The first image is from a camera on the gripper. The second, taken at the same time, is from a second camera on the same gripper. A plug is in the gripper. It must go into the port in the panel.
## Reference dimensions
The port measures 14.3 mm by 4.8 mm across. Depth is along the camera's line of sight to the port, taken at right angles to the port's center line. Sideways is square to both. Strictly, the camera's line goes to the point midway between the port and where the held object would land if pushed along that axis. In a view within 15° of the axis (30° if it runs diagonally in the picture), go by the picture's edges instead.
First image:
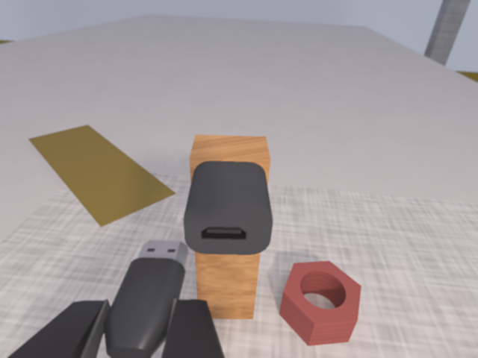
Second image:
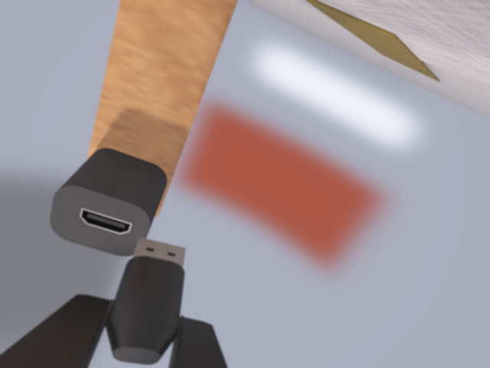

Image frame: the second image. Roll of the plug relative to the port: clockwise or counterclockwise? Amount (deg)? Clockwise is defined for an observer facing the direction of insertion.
2° counterclockwise

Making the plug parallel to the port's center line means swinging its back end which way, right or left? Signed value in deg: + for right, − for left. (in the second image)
-3

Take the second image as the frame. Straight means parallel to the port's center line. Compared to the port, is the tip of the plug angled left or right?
Left.
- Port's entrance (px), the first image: (223,233)
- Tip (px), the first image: (165,245)
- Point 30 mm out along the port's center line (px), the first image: (219,318)
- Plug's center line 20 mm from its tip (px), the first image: (146,301)
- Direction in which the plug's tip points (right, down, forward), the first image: [0.05, -0.54, 0.84]
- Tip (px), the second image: (161,247)
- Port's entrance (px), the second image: (105,222)
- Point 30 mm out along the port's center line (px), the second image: (55,305)
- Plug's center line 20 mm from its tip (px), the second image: (148,303)
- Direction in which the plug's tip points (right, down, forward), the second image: [-0.07, -0.52, 0.85]
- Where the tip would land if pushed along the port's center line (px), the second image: (164,237)
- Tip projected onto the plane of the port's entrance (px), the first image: (168,235)

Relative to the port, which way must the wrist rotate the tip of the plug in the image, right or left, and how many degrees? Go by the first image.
Left, 3 degrees

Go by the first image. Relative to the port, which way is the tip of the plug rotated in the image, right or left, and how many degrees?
Right, 3 degrees
